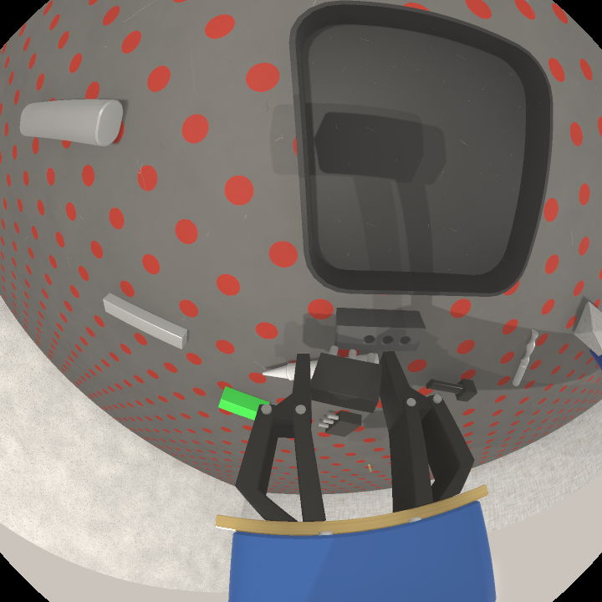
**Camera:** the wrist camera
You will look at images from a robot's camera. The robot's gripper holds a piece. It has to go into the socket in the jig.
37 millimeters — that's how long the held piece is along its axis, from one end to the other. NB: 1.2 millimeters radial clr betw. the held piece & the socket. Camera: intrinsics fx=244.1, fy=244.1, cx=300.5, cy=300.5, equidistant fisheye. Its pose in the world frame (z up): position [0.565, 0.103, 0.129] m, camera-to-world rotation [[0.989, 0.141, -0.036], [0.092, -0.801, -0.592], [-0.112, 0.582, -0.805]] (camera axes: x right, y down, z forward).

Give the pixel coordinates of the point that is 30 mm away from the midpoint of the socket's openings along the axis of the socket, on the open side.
(394, 378)

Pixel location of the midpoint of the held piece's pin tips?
(353, 351)

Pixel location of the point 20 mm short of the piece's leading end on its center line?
(347, 376)

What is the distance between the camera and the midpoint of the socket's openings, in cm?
15.8 cm

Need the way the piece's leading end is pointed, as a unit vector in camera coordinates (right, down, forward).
[0.30, -0.56, 0.77]

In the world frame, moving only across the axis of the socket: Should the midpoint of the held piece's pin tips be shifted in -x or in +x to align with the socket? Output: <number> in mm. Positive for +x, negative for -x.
21

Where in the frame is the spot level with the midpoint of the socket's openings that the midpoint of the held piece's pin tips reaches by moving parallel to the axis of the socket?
(352, 347)

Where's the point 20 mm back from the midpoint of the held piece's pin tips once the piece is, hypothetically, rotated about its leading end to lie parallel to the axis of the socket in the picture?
(354, 377)

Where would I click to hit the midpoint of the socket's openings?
(387, 340)

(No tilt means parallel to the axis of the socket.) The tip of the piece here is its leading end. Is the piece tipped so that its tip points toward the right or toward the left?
Its tip points toward the right.

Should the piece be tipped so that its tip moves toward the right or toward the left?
Its tip should move toward the left.

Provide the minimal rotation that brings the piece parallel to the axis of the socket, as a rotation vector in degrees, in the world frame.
[-1, 11, 0]

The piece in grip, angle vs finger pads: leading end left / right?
right

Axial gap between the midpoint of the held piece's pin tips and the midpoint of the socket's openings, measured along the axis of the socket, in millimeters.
4 mm

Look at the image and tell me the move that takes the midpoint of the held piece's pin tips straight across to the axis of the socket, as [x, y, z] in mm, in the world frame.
[20.7, 9.4, 0.0]

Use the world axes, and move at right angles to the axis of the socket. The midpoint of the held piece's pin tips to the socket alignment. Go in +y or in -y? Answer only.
+y

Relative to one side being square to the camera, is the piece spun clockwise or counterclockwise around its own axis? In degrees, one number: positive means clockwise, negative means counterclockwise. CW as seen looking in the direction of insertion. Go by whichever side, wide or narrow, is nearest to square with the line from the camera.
0

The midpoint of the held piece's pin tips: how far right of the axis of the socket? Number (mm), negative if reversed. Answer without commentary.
-23

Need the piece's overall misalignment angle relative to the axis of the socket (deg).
11
